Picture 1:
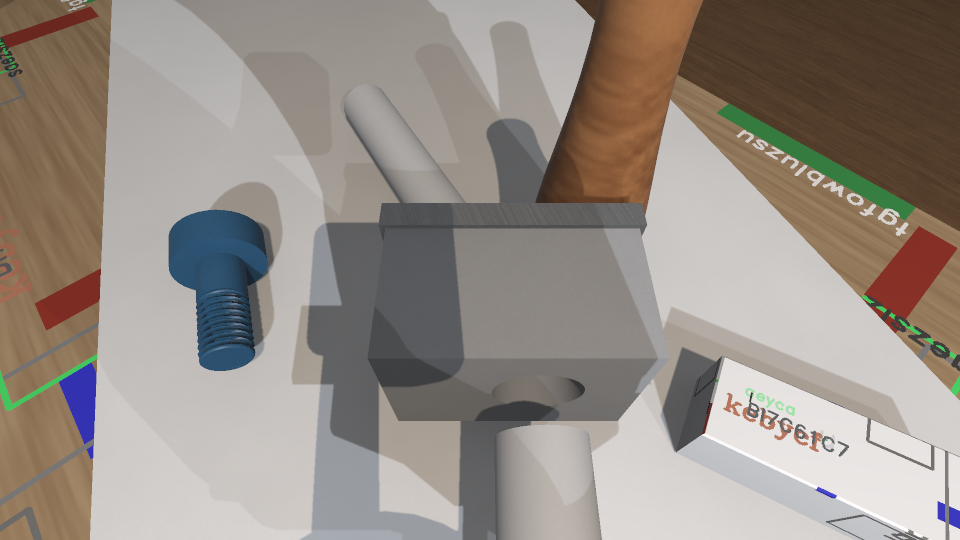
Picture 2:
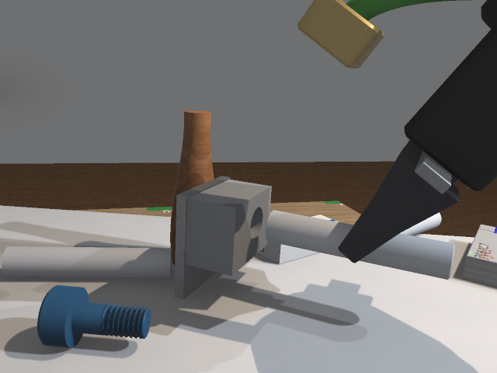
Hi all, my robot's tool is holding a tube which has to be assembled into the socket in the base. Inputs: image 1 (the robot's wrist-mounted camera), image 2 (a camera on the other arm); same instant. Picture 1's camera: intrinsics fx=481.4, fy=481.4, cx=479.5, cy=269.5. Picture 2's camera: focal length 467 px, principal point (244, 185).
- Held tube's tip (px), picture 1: (541, 437)
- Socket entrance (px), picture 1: (538, 392)
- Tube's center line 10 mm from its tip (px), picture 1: (544, 487)
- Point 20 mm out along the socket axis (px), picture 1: (544, 486)
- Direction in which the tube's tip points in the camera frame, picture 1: [0.00, -0.84, 0.55]
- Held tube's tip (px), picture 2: (271, 225)
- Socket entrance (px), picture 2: (256, 223)
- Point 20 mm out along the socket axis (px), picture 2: (285, 228)
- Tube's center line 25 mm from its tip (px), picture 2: (308, 233)
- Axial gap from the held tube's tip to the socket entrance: 10.2 mm
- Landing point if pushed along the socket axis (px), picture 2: (256, 222)
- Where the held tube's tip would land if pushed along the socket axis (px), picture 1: (538, 392)
